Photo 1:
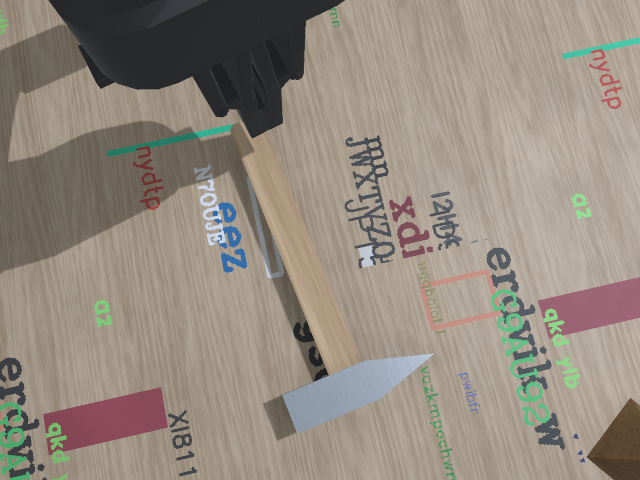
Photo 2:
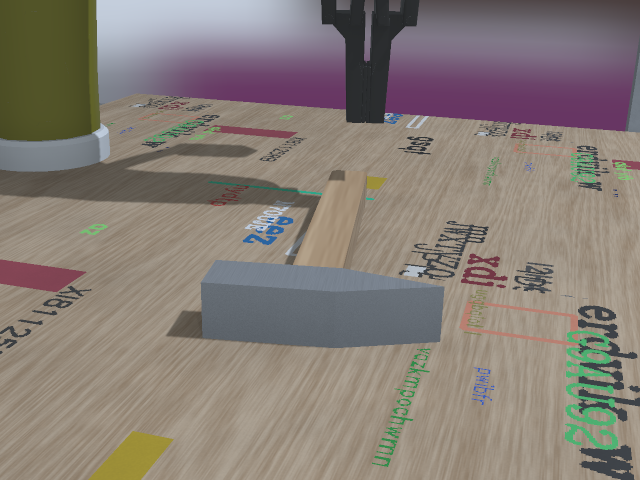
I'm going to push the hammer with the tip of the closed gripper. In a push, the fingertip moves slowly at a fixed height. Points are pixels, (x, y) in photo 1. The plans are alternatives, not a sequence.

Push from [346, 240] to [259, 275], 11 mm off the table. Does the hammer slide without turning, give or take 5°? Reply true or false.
false

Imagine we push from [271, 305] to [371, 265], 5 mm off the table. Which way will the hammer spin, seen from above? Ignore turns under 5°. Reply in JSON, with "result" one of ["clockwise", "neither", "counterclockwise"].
{"result": "clockwise"}

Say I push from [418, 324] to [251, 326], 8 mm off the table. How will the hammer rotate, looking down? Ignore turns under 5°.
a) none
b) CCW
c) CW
b

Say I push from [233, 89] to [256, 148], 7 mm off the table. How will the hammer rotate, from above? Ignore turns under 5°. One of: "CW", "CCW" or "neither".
neither

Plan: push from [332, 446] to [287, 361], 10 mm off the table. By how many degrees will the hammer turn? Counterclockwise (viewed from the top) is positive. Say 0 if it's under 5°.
-48

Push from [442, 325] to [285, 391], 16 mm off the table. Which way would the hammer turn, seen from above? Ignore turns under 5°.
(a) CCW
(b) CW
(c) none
a

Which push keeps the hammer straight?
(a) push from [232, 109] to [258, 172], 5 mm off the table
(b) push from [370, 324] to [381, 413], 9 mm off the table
(a)

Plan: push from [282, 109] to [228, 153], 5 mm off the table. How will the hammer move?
It slides, and turns counterclockwise by about 15° (seen from above).

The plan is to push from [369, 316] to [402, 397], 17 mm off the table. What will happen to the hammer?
It slides, and turns clockwise by about 35° (seen from above).

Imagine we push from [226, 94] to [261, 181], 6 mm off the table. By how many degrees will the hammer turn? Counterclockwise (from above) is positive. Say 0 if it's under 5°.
0
